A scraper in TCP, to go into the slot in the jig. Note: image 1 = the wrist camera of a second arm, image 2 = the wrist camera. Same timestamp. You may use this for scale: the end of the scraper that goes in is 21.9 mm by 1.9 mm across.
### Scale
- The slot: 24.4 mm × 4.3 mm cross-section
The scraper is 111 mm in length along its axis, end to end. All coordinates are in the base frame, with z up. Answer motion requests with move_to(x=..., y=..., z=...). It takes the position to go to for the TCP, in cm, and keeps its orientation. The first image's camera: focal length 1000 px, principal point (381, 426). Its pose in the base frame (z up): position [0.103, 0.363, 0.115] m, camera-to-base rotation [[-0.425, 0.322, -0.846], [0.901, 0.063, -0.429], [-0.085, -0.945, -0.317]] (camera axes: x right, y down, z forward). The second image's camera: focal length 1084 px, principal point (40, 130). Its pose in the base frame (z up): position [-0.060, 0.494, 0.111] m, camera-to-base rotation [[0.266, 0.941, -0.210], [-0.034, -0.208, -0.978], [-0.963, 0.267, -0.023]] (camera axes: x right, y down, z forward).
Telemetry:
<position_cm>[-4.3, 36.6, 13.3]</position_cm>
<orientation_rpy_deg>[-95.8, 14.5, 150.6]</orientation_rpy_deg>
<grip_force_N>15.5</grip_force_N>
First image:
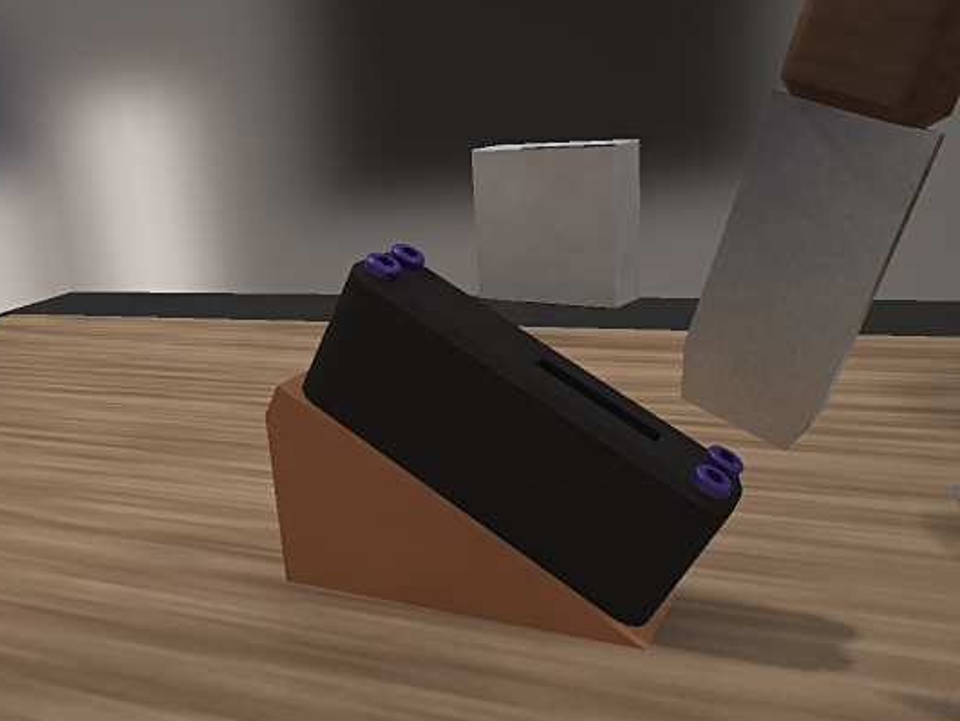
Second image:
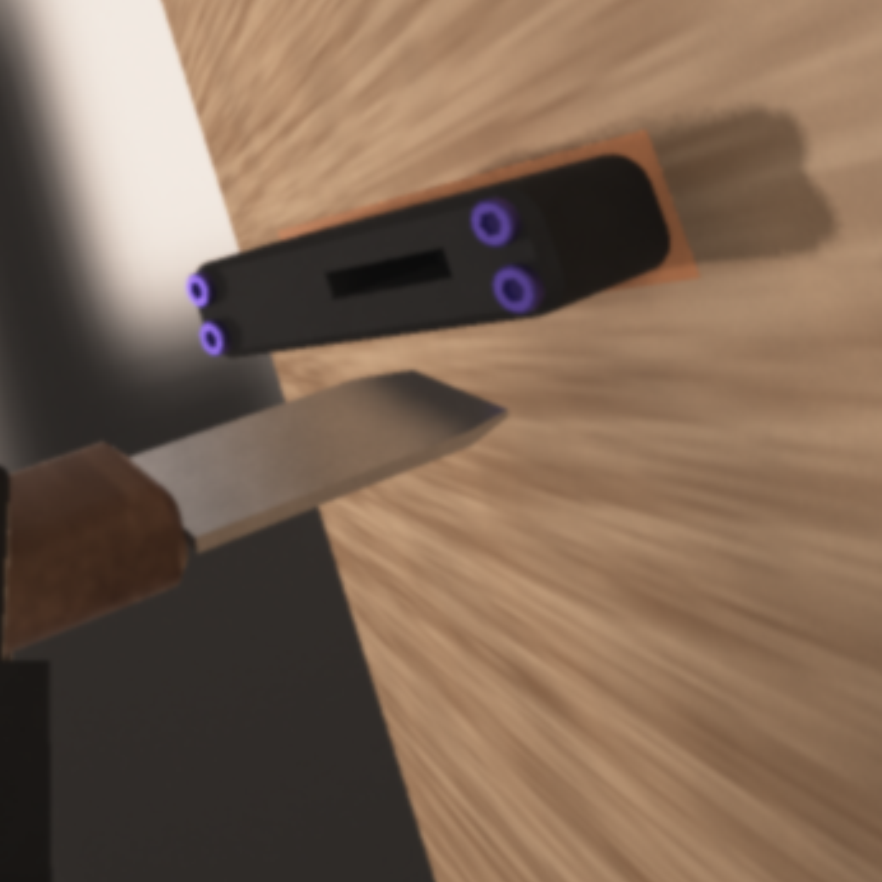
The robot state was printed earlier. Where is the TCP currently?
[-4.3, 36.6, 13.3]
